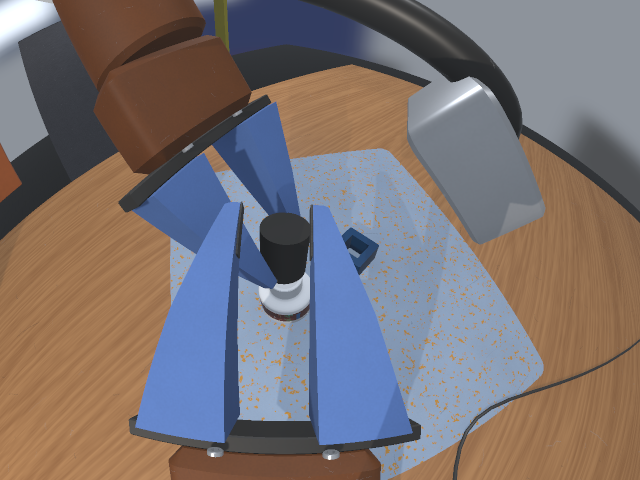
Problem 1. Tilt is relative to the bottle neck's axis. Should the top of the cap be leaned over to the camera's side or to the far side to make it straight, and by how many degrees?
To the camera's side, 8 degrees.
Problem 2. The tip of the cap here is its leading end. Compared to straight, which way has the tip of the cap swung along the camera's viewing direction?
Toward the camera
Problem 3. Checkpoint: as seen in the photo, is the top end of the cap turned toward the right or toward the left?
right
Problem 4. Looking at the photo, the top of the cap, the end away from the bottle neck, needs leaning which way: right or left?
left
